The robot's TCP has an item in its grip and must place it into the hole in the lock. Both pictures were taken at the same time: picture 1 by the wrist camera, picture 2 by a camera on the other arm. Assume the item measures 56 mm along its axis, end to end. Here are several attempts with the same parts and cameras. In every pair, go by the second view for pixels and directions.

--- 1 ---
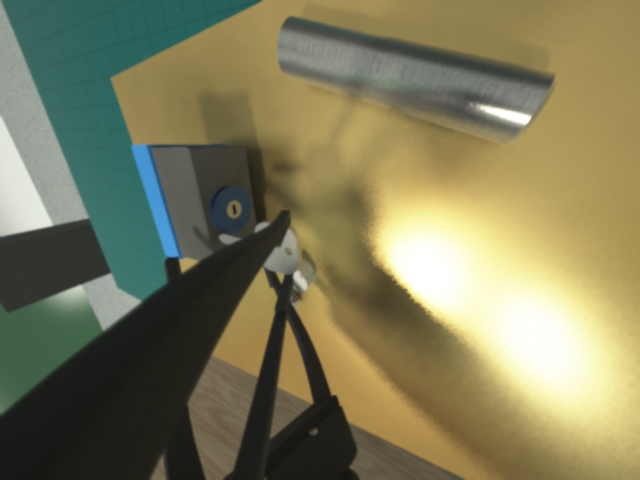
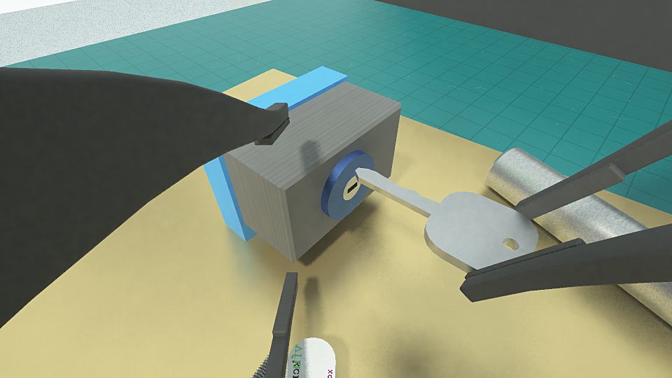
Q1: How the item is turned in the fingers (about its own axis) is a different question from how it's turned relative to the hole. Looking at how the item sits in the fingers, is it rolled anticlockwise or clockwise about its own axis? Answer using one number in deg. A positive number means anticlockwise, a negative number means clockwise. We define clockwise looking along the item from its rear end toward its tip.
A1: 0

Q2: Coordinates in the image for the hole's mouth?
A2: (352, 187)

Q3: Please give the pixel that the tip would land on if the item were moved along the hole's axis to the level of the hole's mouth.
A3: (335, 159)

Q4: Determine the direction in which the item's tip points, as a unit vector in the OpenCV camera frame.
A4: [-0.77, -0.42, 0.47]

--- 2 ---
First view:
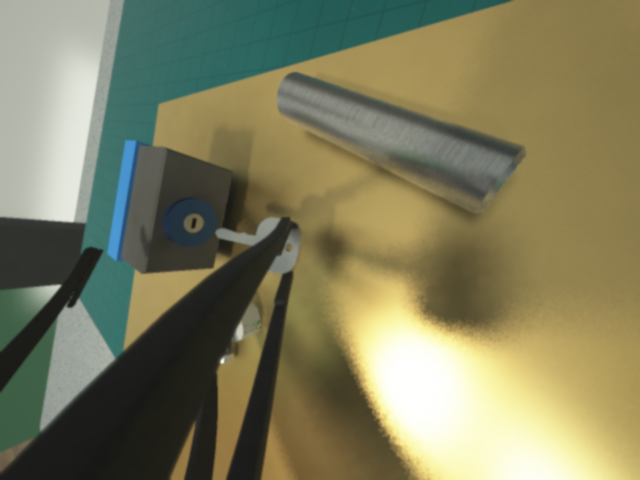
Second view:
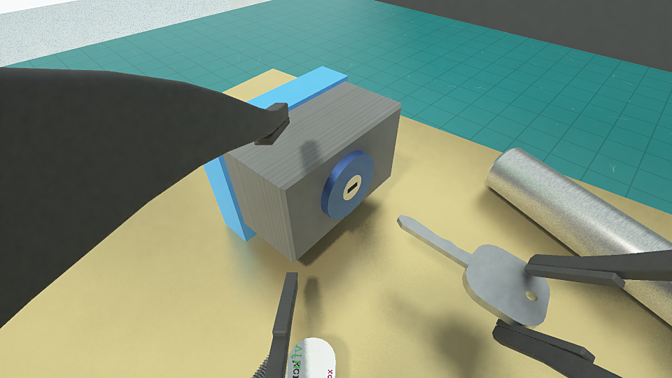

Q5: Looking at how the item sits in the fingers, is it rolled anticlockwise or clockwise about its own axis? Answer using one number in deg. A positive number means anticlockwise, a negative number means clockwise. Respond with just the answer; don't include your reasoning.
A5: -27

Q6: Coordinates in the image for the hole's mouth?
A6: (352, 187)

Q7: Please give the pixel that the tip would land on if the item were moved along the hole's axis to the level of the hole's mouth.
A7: (351, 190)

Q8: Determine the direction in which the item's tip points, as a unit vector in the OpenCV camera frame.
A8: [-0.80, -0.50, 0.34]

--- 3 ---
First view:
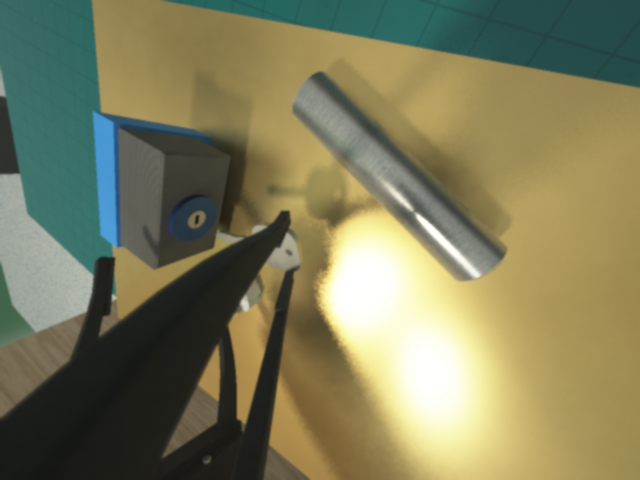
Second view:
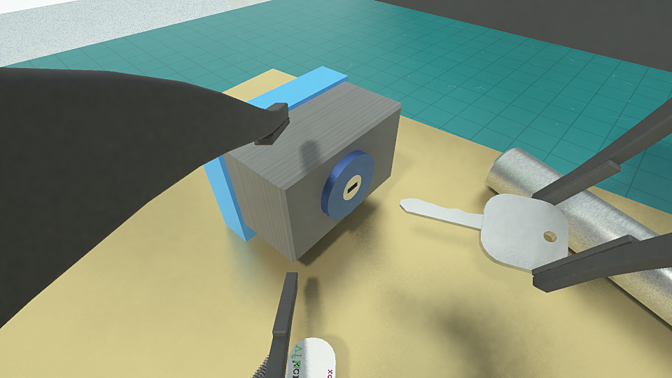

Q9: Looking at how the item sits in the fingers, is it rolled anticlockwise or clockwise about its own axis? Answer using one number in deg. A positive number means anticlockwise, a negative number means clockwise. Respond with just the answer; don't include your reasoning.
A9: 13

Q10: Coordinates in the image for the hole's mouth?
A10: (352, 187)

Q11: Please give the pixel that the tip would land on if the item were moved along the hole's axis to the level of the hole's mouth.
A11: (356, 178)

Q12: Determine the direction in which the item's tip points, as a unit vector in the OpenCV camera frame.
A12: [-0.93, -0.22, 0.28]
